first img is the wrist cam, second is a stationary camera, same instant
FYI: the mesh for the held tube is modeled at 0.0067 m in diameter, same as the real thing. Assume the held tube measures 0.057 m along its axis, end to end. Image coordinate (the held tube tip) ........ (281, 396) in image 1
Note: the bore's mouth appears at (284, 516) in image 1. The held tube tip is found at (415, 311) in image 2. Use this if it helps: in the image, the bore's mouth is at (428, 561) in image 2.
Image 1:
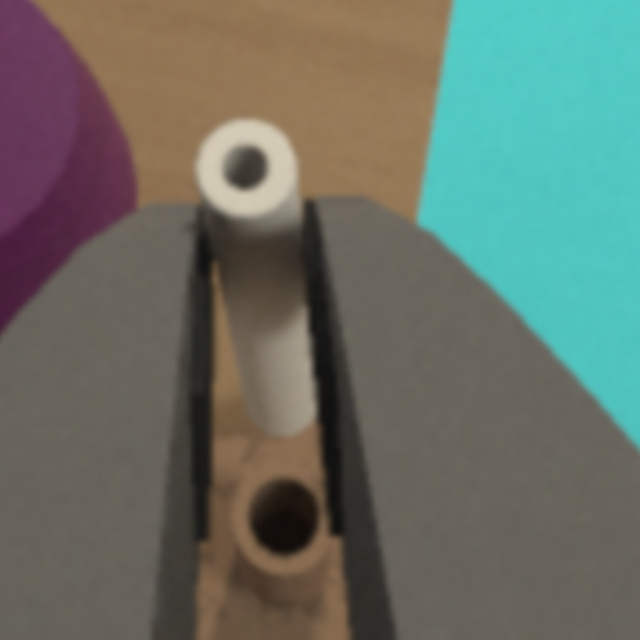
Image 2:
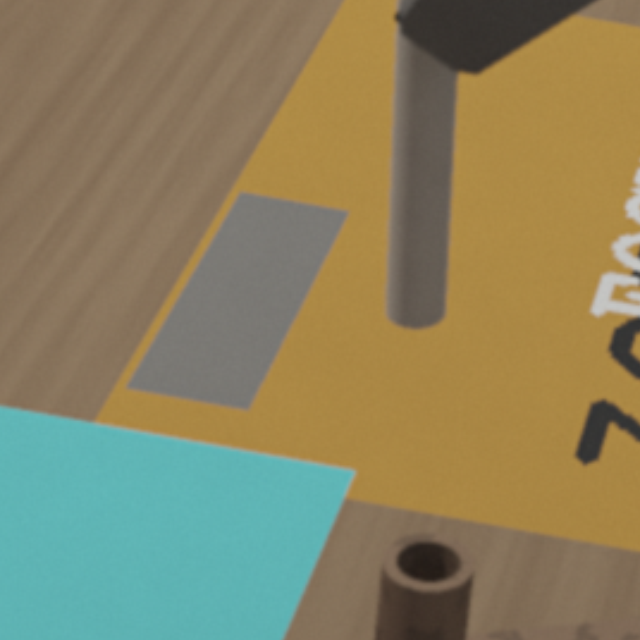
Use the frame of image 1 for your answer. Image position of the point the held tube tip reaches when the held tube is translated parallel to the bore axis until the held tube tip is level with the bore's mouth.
(282, 469)
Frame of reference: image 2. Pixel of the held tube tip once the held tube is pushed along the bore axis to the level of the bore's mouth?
(389, 561)
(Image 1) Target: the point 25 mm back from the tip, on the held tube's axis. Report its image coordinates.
(268, 312)
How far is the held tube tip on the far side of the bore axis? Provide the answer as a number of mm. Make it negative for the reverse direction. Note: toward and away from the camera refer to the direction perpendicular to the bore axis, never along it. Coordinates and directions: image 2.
-0.4
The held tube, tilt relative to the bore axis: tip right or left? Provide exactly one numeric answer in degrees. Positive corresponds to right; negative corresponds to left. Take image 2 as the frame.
3
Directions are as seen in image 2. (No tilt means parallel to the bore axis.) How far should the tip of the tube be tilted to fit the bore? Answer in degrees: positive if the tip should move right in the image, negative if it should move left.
-3°
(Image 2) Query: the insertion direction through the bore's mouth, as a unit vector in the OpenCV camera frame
[-0.16, 0.89, 0.42]
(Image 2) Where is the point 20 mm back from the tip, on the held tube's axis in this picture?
(422, 160)
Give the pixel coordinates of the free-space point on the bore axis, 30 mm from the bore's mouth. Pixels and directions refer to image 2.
(452, 348)
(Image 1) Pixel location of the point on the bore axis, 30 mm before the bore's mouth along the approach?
(284, 461)
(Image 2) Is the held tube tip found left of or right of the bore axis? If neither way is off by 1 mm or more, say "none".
Left
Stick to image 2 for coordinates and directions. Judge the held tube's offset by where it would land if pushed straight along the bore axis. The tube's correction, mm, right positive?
4.5 mm
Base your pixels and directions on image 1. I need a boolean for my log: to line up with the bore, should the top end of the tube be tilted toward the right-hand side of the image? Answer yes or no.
yes
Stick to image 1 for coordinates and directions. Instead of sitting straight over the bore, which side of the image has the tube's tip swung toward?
Right
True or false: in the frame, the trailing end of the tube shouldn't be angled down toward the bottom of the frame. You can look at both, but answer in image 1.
False
